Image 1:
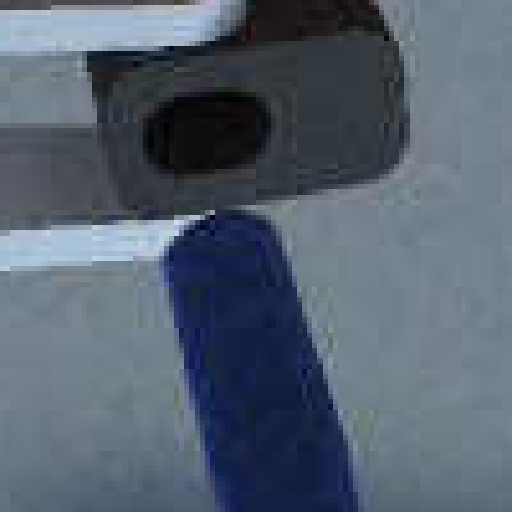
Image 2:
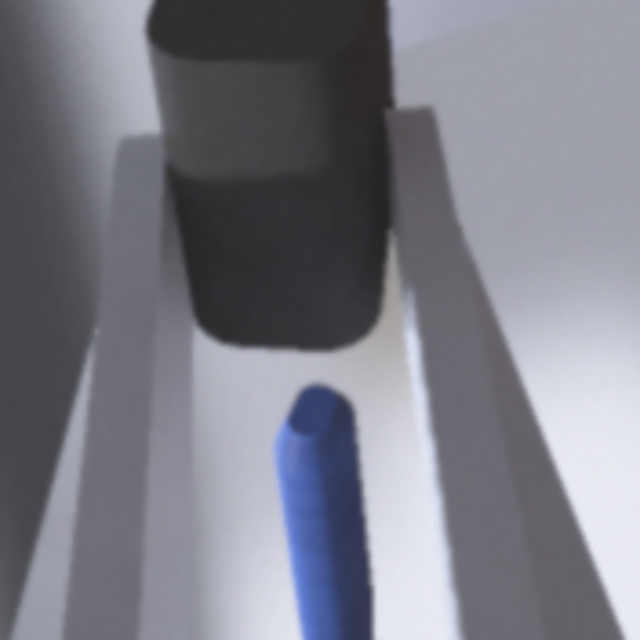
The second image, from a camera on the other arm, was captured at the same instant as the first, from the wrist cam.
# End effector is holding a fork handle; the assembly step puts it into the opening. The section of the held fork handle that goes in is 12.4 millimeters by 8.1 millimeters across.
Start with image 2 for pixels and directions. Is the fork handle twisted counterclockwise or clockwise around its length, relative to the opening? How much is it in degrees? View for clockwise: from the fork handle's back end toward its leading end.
counterclockwise, 14°
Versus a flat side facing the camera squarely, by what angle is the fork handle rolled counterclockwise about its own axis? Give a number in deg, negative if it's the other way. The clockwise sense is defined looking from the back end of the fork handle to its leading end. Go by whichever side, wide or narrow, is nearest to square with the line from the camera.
28
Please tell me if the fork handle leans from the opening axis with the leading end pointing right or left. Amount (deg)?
0°
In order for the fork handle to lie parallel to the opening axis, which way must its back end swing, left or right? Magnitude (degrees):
0°
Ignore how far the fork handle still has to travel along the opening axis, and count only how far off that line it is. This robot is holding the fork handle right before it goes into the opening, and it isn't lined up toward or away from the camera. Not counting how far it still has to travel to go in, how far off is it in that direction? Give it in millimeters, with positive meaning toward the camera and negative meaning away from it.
+2 mm
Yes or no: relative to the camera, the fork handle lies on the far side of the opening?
No
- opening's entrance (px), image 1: (207, 133)
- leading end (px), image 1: (215, 233)
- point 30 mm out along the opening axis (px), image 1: (251, 281)
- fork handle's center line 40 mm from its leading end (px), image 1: (282, 479)
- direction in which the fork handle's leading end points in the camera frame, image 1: [-0.21, -0.52, 0.83]
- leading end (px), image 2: (312, 409)
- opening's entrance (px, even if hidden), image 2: (297, 266)
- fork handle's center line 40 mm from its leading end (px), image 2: (338, 614)
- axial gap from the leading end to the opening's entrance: 21 mm
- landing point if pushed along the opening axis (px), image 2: (297, 281)
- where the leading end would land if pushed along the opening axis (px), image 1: (188, 133)
